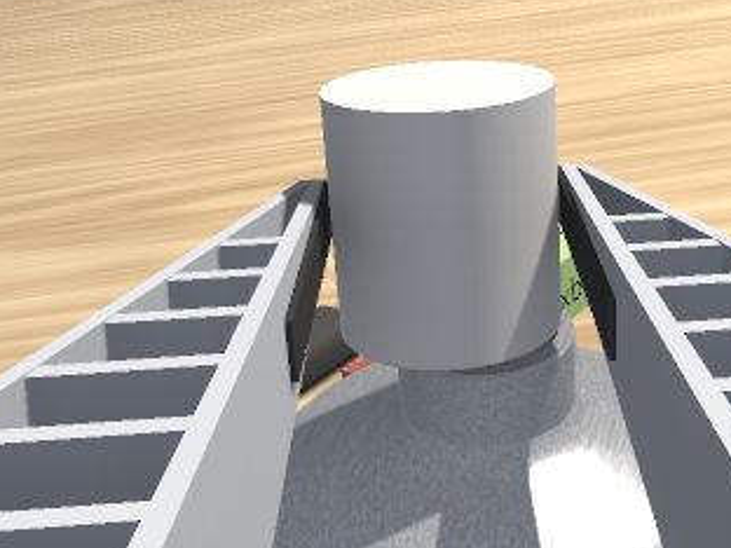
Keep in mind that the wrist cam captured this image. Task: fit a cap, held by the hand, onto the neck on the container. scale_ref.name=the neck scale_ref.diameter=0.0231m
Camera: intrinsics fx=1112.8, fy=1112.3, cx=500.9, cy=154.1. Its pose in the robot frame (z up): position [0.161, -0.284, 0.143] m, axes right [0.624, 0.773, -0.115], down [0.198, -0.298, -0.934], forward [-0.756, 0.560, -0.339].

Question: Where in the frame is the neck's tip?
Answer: [484, 328]
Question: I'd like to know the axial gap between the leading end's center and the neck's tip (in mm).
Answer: 2.2
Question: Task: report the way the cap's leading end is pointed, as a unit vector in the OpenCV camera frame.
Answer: [0.04, 0.96, 0.28]
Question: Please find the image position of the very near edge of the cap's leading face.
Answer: [452, 371]
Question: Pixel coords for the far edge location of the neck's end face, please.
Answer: [481, 288]
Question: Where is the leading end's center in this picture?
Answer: [451, 320]
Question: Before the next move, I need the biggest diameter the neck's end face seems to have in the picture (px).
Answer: 171
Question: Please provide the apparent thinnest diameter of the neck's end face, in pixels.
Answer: 86
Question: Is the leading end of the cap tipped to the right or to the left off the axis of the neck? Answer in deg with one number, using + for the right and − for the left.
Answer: 0
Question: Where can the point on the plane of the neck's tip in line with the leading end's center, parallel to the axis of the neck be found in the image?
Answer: [452, 335]
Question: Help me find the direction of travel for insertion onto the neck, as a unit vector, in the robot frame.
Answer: [-0.06, -0.05, -1.00]
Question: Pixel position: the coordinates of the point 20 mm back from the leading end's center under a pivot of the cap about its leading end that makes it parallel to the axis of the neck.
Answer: [442, 175]
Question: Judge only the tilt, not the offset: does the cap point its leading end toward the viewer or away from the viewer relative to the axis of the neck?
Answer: toward
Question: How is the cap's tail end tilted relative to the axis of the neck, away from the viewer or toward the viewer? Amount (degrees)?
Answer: 5 degrees away
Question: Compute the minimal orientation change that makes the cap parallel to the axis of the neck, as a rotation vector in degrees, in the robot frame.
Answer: [3, 4, 0]
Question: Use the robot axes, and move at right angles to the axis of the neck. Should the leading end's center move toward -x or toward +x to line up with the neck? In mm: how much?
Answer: 1.3 mm +x
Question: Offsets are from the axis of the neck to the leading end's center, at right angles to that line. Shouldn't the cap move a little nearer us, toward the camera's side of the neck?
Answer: No
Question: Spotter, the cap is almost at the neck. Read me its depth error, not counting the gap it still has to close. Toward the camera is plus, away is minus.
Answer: +1.4 mm
